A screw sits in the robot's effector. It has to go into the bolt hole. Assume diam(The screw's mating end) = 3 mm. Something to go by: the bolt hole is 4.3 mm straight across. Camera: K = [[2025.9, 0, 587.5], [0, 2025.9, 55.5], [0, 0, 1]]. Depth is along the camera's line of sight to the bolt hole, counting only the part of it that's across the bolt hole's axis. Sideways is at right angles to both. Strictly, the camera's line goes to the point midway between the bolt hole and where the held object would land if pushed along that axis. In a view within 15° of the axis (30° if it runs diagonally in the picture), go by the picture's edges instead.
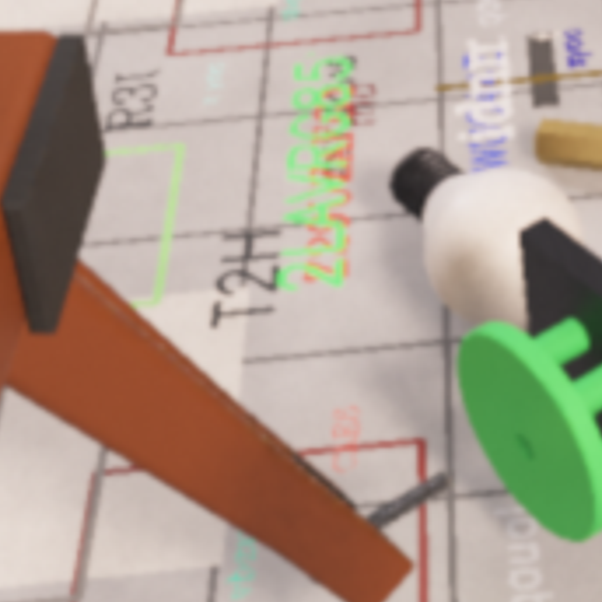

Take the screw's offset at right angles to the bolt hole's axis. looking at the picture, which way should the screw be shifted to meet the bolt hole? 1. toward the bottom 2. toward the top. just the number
1
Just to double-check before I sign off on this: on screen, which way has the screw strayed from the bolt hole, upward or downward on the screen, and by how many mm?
Upward, 1.8 mm
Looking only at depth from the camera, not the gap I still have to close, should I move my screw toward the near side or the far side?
Toward the near side.
